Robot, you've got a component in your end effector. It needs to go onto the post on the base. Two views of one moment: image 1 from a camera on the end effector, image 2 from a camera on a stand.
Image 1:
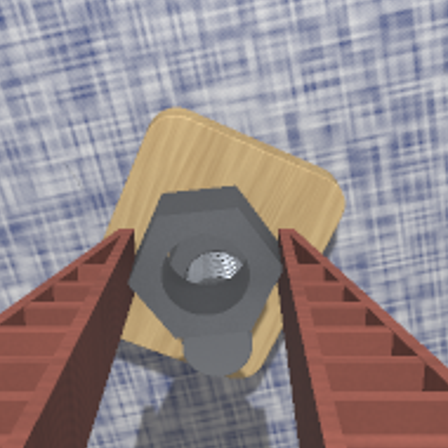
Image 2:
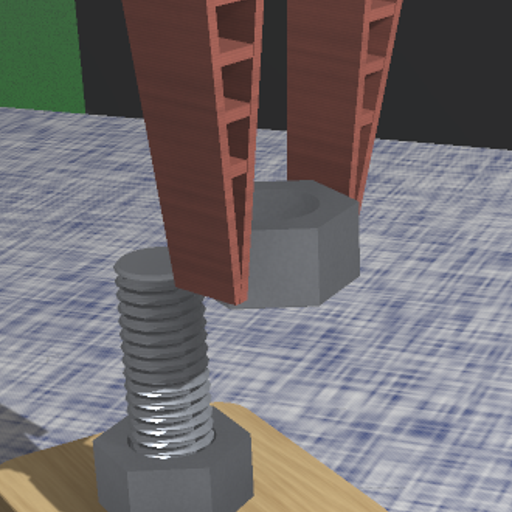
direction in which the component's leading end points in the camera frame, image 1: [-0.03, -0.40, 0.92]
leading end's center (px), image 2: (273, 280)
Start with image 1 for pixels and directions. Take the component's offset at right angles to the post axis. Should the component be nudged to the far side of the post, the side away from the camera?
Yes
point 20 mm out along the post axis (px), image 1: (218, 389)
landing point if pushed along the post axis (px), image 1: (206, 247)
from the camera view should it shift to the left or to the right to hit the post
to the right
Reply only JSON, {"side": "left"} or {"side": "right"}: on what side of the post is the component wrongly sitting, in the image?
{"side": "left"}
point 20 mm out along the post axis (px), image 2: (151, 174)
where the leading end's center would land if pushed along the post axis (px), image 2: (273, 281)
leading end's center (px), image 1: (206, 248)
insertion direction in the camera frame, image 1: [-0.03, -0.40, 0.92]
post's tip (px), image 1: (217, 348)
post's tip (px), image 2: (157, 260)
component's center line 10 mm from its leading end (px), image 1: (206, 263)
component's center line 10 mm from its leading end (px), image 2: (271, 236)
